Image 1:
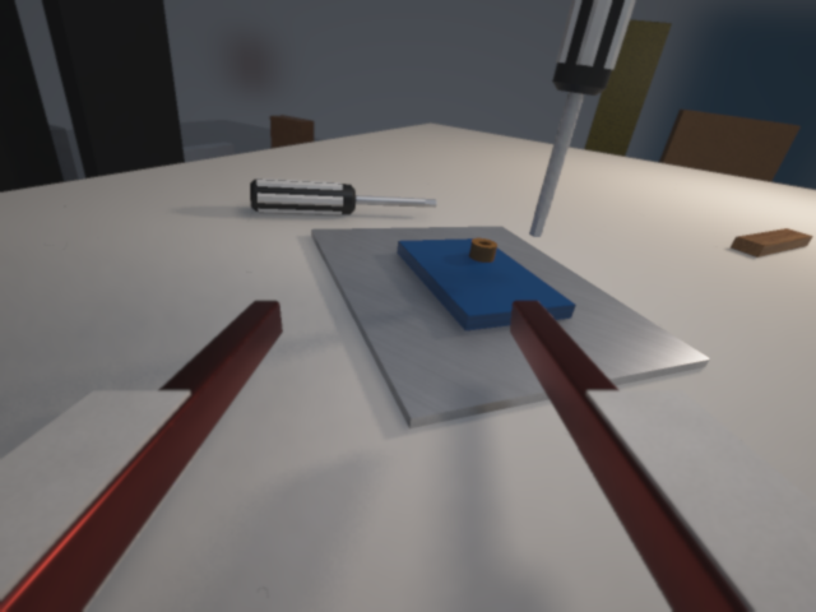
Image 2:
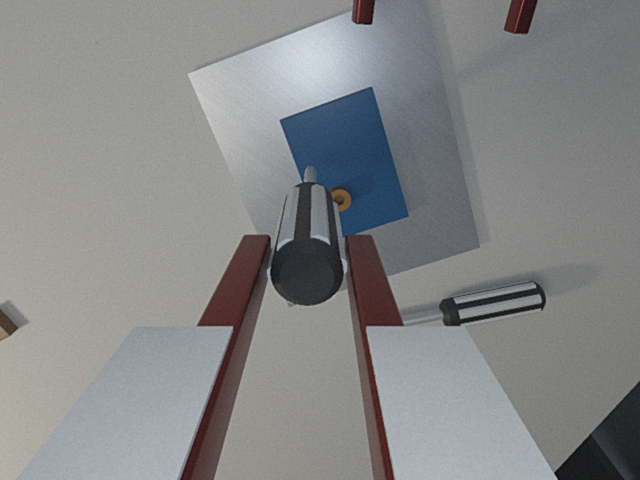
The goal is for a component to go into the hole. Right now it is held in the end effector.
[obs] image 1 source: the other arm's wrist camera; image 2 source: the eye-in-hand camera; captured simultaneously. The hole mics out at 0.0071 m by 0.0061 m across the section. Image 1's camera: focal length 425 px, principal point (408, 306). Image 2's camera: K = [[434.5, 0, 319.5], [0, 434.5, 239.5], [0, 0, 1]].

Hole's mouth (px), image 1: (484, 242)
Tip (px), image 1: (535, 235)
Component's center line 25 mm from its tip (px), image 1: (549, 185)
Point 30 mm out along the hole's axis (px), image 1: (496, 189)
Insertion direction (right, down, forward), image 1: [-0.12, 0.87, 0.49]
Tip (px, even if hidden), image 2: (310, 170)
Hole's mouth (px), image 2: (339, 200)
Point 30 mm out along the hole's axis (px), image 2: (342, 216)
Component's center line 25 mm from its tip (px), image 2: (310, 181)
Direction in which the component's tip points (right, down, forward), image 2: [-0.01, -0.38, 0.93]
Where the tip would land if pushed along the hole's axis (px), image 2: (310, 165)
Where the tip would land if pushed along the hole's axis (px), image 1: (527, 262)

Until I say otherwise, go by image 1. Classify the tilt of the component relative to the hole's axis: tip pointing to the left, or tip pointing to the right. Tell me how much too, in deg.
1° left

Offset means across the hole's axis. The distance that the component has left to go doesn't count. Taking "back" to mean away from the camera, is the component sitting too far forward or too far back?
too far forward

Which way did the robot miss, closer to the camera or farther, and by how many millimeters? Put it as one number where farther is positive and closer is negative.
-16 mm

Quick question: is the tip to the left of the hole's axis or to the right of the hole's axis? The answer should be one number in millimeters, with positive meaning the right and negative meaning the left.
25

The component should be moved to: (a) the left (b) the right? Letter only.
a

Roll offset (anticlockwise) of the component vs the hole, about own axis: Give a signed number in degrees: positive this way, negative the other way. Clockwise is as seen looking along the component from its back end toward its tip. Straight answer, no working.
-19

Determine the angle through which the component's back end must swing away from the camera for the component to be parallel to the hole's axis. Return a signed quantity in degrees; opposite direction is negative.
0

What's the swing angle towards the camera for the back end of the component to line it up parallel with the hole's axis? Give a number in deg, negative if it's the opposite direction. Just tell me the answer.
0

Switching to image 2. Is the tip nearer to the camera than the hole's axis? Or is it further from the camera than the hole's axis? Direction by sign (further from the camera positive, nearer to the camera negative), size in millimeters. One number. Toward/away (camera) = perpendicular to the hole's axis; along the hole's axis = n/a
-25

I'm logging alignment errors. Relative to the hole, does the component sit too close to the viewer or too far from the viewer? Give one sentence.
It sits too close to the viewer.
